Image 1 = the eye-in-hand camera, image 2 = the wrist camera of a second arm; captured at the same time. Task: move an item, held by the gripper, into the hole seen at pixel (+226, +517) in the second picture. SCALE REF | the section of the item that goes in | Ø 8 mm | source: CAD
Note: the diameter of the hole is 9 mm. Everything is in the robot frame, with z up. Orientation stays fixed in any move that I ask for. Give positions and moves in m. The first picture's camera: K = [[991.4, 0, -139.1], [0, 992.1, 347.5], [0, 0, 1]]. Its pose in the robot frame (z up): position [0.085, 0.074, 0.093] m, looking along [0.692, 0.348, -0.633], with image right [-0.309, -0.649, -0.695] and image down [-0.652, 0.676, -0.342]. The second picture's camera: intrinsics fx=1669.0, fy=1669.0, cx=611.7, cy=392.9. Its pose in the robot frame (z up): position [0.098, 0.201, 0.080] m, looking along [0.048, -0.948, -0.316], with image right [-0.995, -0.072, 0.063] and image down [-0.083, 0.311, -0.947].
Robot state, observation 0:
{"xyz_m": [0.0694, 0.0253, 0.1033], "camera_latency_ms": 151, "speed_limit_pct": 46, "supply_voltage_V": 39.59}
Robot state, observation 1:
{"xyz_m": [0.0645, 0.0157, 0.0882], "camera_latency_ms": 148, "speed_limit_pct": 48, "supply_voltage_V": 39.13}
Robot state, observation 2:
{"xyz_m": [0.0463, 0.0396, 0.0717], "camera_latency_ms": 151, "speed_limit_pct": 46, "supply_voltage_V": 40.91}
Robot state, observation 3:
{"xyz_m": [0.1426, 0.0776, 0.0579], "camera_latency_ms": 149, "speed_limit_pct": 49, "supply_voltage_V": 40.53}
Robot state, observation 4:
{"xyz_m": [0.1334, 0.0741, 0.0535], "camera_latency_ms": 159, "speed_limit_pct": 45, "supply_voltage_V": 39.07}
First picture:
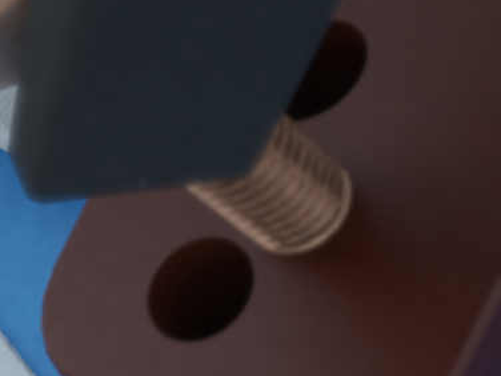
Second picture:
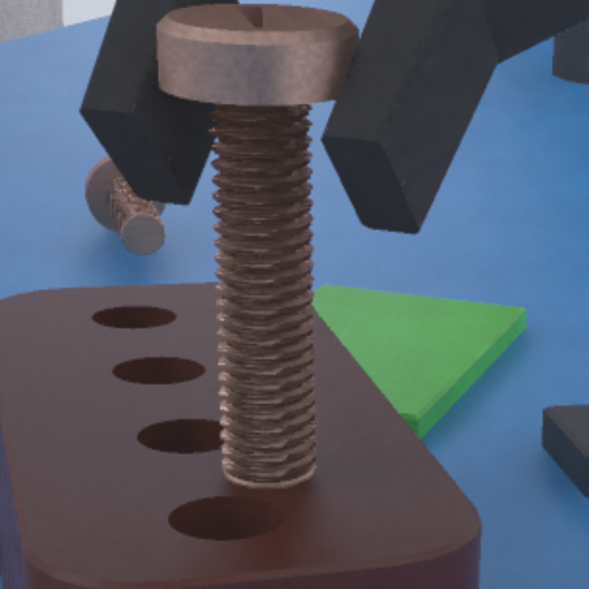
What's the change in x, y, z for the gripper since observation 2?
[0.0871, 0.0345, -0.0182]
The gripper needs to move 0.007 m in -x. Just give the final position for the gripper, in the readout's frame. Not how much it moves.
[0.1264, 0.0741, 0.0535]
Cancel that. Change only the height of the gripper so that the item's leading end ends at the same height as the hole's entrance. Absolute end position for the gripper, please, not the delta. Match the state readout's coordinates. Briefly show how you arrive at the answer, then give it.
Now at [0.1334, 0.0741, 0.0535]
Move by [0.0000, 0.0000, -0.0003]
x: 0.1334 + 0.0000 = 0.1334
y: 0.0741 + 0.0000 = 0.0741
z: 0.0535 - 0.0003 = 0.0532
So: [0.1334, 0.0741, 0.0532]
